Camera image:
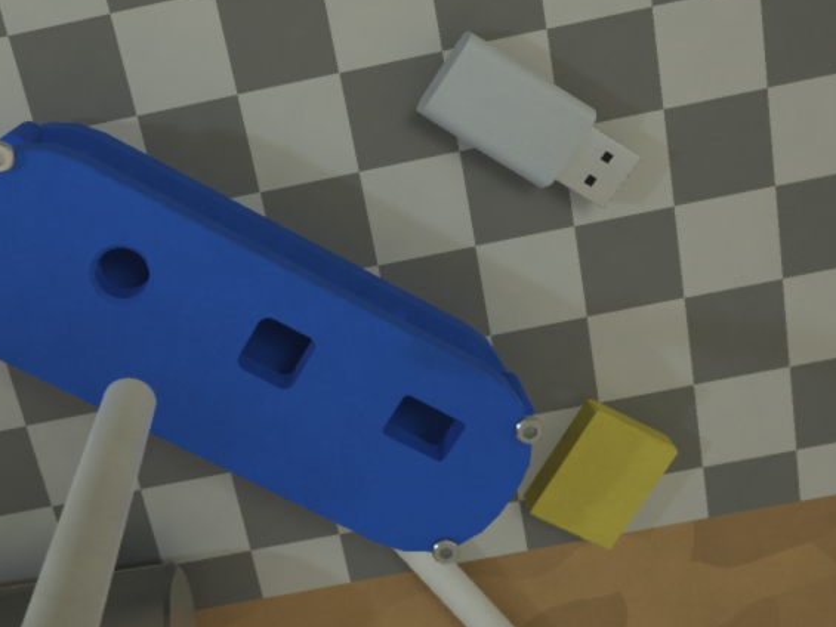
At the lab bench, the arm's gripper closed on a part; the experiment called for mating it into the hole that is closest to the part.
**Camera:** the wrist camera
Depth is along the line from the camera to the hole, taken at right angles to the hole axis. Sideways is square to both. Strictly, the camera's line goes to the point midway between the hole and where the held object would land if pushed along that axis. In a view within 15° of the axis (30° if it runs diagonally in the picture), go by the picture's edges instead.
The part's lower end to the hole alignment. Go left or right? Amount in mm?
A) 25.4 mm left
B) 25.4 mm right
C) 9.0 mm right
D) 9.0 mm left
D

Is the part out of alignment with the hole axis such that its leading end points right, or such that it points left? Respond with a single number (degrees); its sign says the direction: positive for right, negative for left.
-2

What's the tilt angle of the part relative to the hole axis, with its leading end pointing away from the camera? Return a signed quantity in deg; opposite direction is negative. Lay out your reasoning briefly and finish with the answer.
Leading end at (129, 401)
30 mm back along its center line: (87, 539)
If it were straight, that would be at (86, 524)
The difference has a component of 13.9 px away from the camera
At about 7.45 px/mm, that's 13.9 / 7.45 = 1.9 mm
Its rear end leans asin(1.9 / 30) = 4° that way, so its leading end points toward the camera
=> -4

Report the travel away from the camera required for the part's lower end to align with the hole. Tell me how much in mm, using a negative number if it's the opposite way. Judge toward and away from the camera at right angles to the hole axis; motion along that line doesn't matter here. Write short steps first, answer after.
Leading end at (129, 401), hole at (121, 275)
Gap along the axis ≈ 30.5 mm
Pushed straight in, it lands at (158, 318)
Its miss has a component of 26.6 px away from the camera
Scale that way ≈ 5.26 px/mm
Offset = 26.6 / 5.26 = 5.1 mm
=> -5.1
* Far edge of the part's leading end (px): (120, 421)
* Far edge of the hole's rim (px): (111, 298)
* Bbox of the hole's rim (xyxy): [94, 249, 148, 300]
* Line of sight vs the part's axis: 33°
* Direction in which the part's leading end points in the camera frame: [0.00, -0.33, 0.94]
